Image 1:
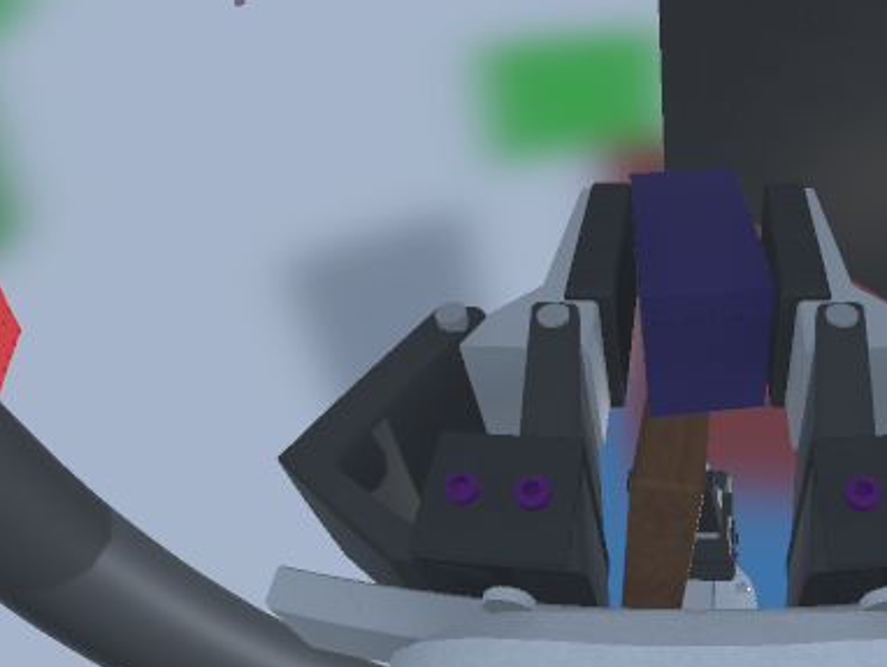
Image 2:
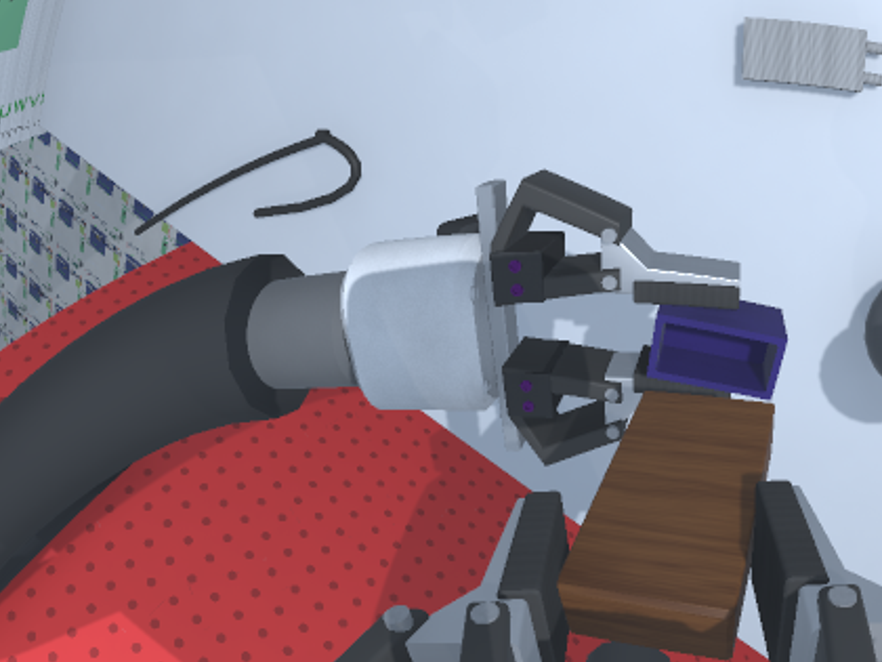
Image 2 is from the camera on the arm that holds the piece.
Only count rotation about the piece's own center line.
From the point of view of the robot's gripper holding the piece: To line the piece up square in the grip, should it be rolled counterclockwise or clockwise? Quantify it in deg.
Clockwise, 2°
